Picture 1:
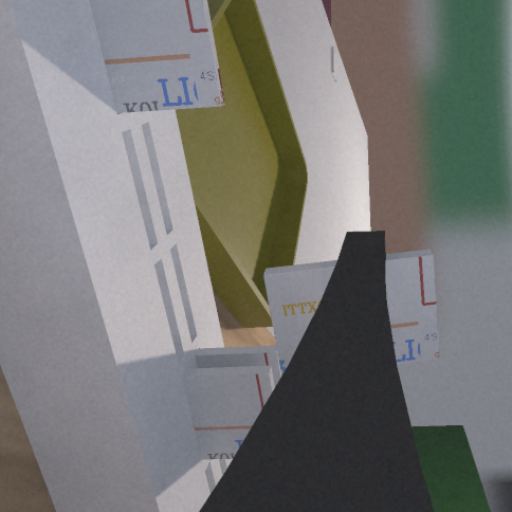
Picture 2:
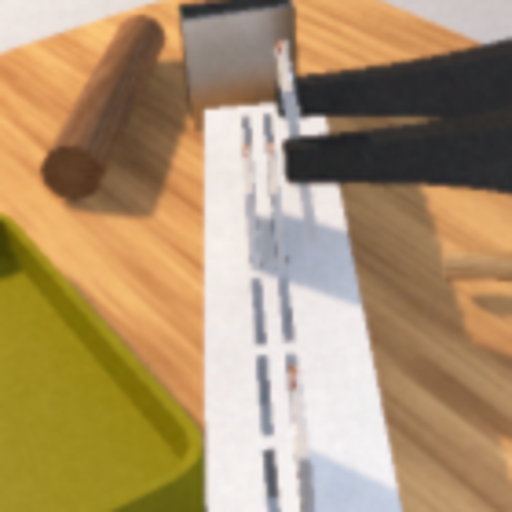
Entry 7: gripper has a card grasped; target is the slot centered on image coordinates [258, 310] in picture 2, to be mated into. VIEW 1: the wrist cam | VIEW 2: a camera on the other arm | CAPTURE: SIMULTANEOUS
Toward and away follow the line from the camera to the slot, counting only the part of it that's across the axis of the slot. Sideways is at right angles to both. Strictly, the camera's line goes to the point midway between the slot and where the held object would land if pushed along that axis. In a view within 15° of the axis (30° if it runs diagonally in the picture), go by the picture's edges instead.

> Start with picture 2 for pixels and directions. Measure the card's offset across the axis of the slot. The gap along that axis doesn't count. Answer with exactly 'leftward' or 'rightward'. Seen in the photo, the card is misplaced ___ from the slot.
rightward
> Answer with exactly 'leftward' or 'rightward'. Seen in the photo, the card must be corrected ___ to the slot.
leftward
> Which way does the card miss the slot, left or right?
right
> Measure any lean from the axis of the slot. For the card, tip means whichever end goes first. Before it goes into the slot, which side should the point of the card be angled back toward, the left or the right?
It should be angled back toward the left.
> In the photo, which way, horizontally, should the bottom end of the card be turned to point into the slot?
Left
